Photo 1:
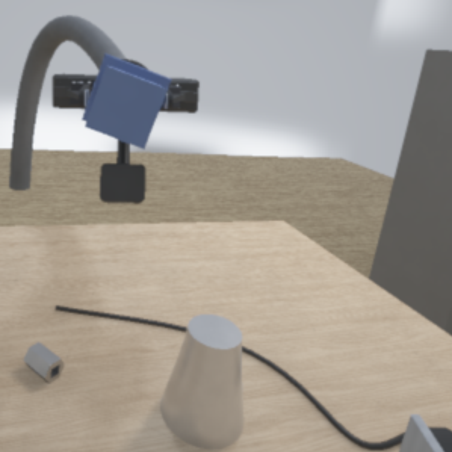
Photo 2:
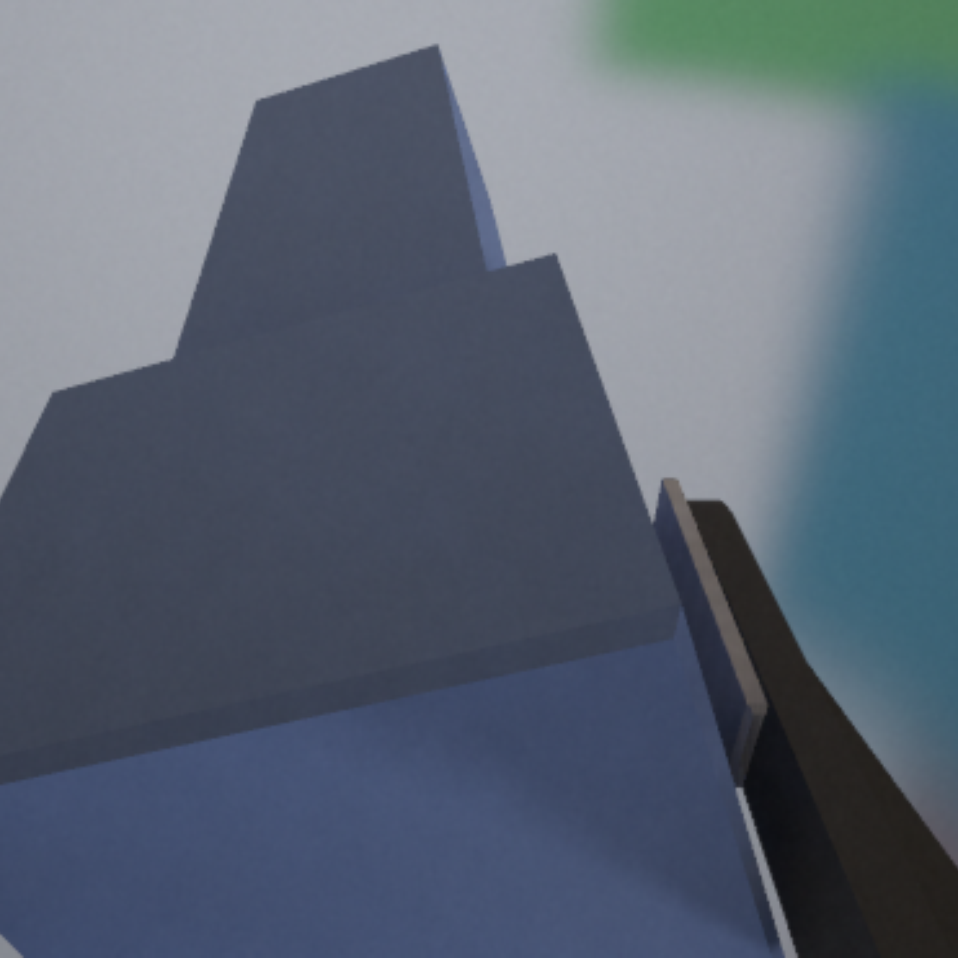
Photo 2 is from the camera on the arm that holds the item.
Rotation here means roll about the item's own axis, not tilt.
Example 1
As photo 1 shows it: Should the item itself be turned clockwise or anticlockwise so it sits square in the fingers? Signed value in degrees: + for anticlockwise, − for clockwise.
19
